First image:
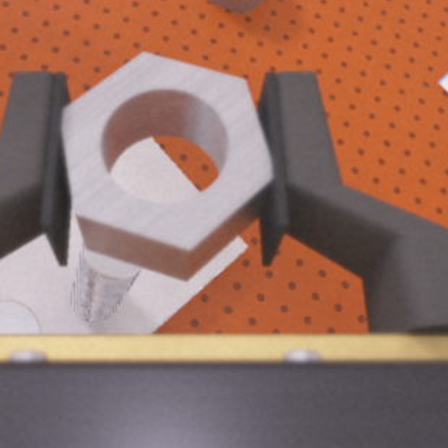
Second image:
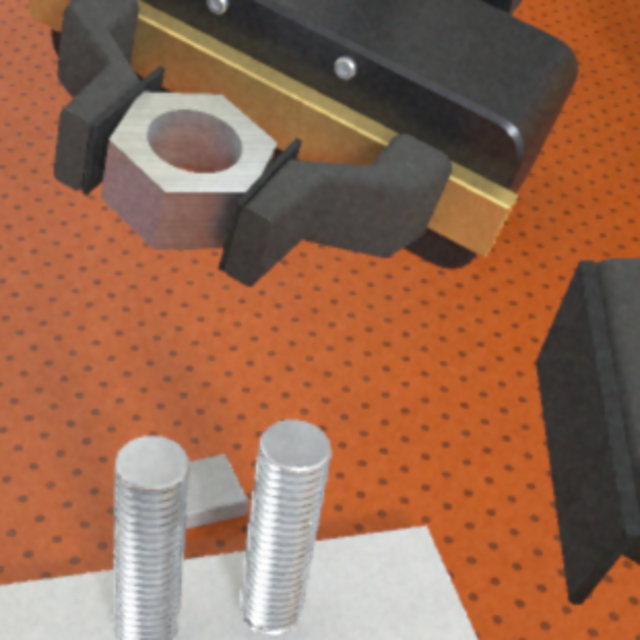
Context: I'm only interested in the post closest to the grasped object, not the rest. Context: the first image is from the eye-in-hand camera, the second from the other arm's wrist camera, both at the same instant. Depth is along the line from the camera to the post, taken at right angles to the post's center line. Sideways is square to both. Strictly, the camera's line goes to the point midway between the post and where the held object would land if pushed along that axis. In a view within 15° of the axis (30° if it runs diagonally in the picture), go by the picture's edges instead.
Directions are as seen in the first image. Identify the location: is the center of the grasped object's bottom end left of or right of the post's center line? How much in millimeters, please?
right, 4.1 mm
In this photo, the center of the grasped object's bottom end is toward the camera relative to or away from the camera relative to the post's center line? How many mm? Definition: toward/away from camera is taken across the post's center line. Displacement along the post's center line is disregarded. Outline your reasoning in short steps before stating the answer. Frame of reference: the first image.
The first image: lower end at [164, 185], post at [116, 246]
The second image: lower end at [181, 199], post at [152, 460]
Let g be the gap along the axis, d the offset away from the first image's camera, and s the offset to the right in the first image
s ≈ 4.1 mm
In the first image it looks 13.5 mm out along the axis: 0.29 g + 0.96 d - 0.03 s = 13.5
In the second image it looks 58.7 mm out along the axis: 0.69 g - 0.44 d + 0.57 s = 58.7
Solving: g = 76.1 mm, d = -8.8 mm
=> toward, 8.8 mm
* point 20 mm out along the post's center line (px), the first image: [125, 226]
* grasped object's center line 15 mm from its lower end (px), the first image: [164, 148]
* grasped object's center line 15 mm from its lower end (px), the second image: [193, 148]
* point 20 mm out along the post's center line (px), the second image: [154, 405]
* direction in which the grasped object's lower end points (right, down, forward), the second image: [-0.21, 0.64, 0.74]
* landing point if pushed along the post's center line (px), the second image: [169, 438]
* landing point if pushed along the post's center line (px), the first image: [117, 278]
